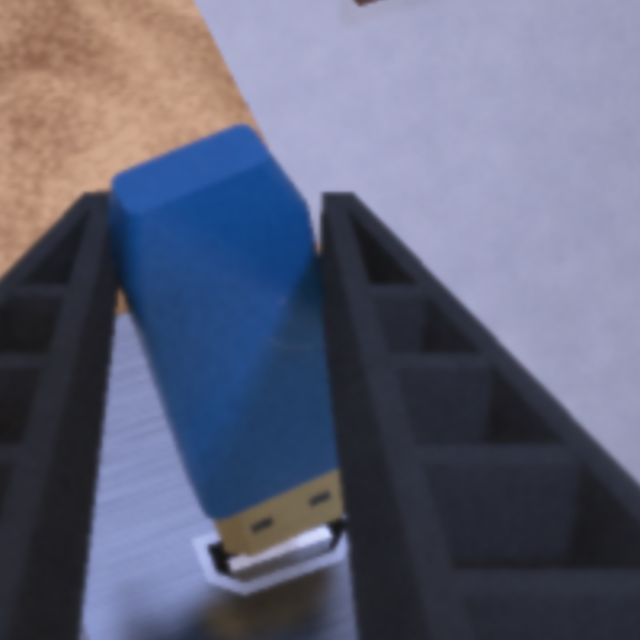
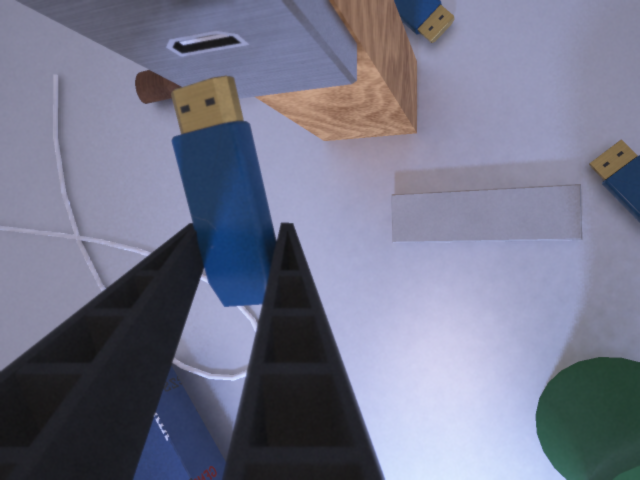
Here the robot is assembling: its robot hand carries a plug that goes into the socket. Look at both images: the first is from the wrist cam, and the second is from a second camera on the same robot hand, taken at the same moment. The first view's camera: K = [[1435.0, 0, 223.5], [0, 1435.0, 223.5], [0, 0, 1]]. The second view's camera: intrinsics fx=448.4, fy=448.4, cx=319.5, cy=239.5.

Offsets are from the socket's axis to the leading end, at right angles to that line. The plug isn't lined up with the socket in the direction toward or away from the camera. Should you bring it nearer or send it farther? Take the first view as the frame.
Farther
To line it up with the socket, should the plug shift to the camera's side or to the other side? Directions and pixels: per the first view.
the other side
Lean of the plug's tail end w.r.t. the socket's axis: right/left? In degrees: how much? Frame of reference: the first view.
left, 13°
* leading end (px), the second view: [198, 84]
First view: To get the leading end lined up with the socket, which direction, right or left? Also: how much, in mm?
left, 0.7 mm
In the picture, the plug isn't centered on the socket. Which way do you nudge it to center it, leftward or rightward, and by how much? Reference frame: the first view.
Leftward, 0.7 mm
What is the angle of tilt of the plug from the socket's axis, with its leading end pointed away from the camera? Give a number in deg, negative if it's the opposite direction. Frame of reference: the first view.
-10
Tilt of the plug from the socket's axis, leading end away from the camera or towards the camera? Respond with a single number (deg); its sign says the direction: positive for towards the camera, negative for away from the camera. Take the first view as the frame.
10
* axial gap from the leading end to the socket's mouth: 9.1 mm
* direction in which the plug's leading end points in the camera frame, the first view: [0.20, 0.73, 0.66]
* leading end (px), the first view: [289, 521]
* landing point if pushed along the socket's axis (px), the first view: [285, 558]
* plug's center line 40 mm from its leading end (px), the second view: [244, 272]
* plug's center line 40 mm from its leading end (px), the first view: [207, 229]
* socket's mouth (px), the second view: [203, 43]
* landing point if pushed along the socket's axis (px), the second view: [199, 39]
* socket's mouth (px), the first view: [280, 545]
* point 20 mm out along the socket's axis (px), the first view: [287, 455]
